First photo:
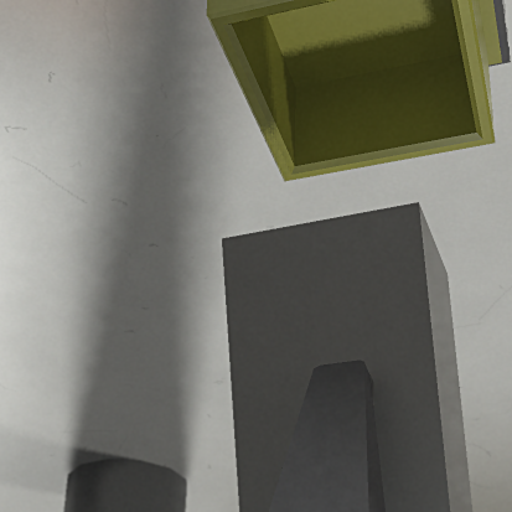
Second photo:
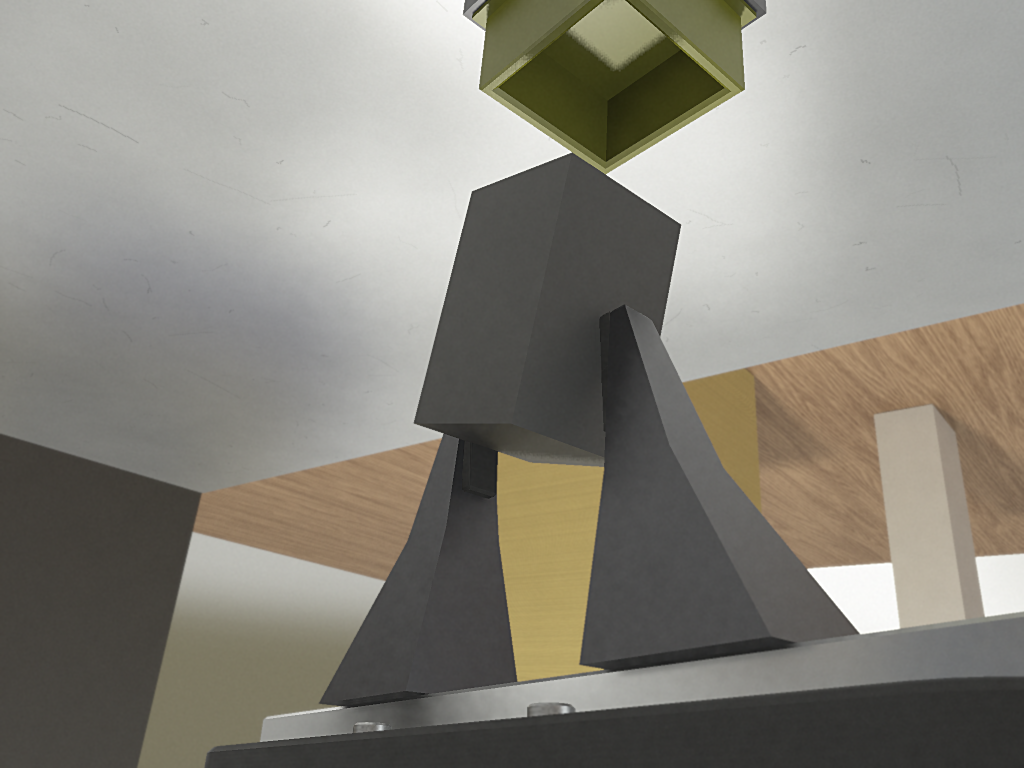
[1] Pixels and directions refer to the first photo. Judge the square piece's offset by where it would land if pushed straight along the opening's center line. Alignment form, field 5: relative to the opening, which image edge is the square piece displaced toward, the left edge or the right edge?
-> Left edge

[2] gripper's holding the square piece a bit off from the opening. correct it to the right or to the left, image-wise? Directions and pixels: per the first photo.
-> to the right

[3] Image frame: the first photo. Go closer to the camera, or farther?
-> Closer.

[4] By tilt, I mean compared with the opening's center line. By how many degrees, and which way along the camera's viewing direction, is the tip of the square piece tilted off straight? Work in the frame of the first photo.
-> 13.4° toward the camera

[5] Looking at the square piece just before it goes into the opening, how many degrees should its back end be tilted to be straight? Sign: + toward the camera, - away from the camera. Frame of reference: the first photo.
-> +13.4°

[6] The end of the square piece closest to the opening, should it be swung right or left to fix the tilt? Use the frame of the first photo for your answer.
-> It should be swung right.

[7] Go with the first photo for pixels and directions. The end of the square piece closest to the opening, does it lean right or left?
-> It leans left.
